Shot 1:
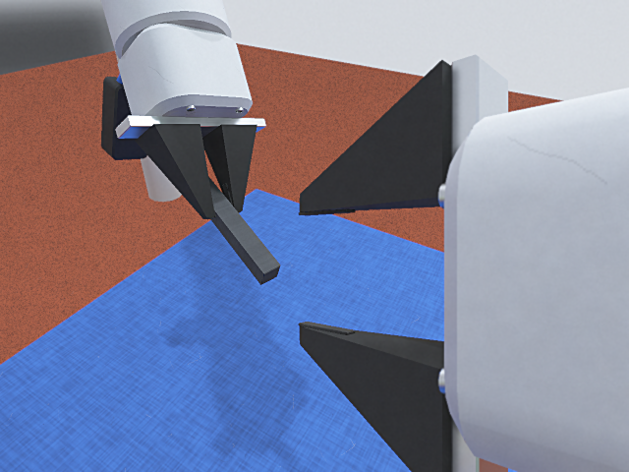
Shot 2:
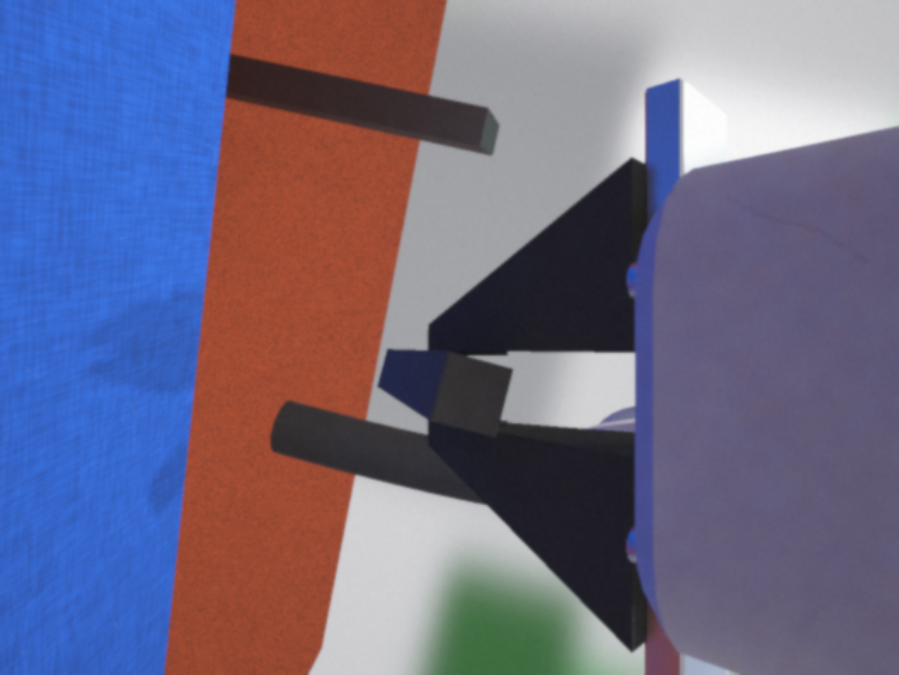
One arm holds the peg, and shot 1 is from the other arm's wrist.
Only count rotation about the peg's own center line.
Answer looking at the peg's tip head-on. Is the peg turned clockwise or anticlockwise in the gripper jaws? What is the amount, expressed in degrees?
anticlockwise, 15°
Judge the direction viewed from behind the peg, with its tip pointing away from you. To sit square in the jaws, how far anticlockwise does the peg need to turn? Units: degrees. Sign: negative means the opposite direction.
15
